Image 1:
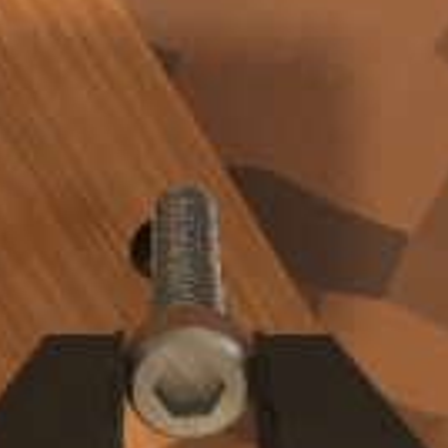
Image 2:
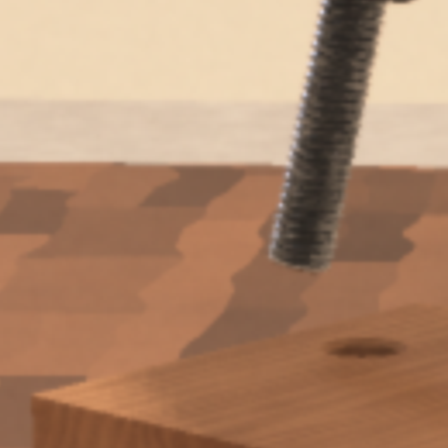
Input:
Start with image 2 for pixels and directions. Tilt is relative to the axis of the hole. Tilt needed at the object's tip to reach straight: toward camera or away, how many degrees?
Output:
Toward, 7°
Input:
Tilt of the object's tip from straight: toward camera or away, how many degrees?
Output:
Away, 7°
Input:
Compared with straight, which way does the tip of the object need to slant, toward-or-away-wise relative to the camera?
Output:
Toward the camera
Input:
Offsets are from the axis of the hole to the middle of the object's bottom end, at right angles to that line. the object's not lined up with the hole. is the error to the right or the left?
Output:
to the left
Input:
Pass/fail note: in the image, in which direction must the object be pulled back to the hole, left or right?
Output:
Right
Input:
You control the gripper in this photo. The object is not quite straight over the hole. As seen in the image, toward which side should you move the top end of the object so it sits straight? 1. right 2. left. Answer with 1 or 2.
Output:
2
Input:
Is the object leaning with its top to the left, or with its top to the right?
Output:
Top to the right
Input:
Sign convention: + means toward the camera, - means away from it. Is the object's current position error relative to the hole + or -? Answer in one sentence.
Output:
The error is +.
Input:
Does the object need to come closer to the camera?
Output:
No.
